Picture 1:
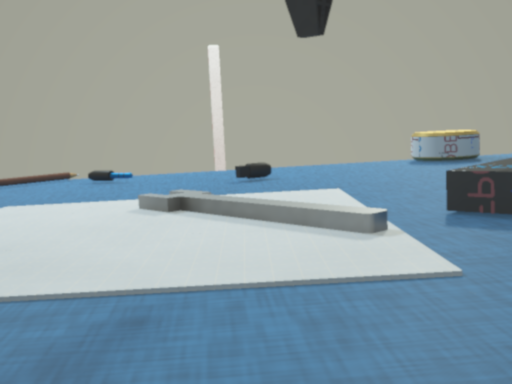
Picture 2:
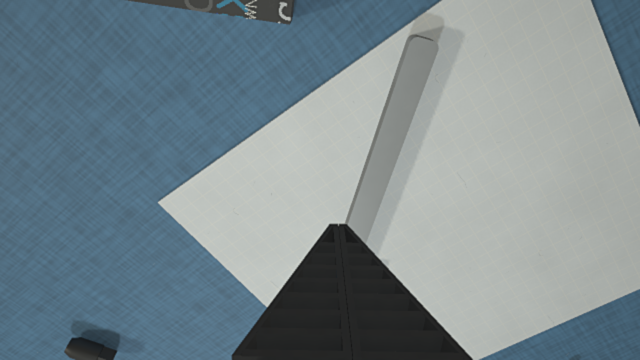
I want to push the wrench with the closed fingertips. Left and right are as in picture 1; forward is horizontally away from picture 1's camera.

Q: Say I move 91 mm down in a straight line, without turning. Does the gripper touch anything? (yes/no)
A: no
